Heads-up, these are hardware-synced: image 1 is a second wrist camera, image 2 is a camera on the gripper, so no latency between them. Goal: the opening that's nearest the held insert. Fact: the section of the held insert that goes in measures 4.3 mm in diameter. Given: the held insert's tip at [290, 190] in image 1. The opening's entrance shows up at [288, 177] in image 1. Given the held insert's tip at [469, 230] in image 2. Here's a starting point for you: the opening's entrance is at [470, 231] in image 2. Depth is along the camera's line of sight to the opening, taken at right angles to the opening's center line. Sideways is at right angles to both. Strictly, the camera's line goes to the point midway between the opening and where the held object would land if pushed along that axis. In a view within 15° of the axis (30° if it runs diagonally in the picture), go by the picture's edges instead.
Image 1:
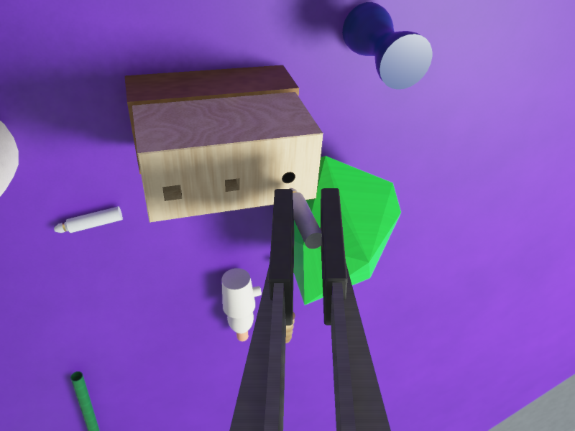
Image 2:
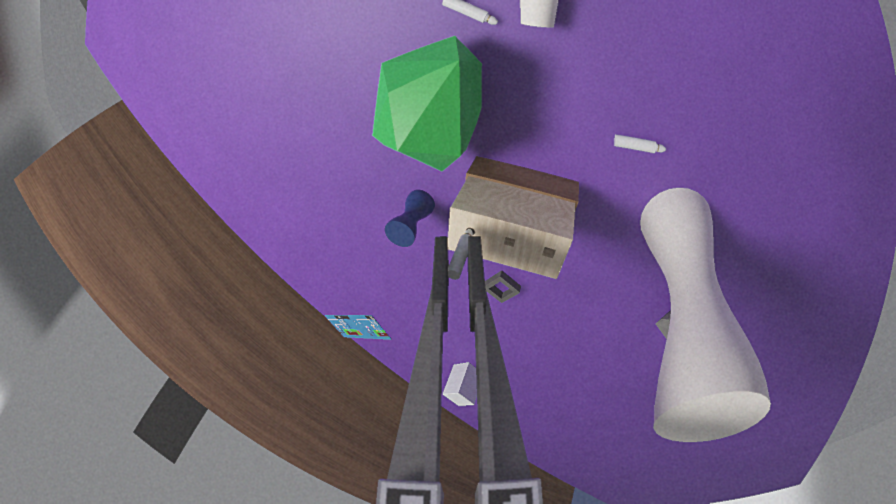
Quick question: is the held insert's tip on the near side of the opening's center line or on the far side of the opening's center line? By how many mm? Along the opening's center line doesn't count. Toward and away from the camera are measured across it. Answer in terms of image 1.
3.0 mm to the far side

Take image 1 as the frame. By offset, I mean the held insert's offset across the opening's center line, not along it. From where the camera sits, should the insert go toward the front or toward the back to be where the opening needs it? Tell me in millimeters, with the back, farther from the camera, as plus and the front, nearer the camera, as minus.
-3.0 mm

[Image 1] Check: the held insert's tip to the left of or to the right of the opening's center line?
left

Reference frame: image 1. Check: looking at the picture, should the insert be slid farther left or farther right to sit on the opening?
Farther right

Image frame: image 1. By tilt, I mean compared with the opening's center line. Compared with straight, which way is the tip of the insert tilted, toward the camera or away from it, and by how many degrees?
Away from the camera, 4°

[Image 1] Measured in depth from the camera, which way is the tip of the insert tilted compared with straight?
Away from the camera

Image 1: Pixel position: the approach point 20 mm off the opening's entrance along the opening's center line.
[305, 212]

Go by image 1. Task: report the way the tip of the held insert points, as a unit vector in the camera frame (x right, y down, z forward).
[-0.26, -0.57, 0.78]

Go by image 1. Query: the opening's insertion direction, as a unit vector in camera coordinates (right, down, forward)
[-0.29, -0.62, 0.73]

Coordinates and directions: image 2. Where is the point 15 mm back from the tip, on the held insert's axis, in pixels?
[461, 251]

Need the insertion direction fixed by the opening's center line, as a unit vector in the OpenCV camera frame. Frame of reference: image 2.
[0.32, -0.65, 0.69]

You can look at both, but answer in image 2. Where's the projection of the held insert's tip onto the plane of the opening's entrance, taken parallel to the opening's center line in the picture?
[471, 226]

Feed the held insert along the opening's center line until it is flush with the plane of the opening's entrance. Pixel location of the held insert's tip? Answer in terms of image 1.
[287, 185]
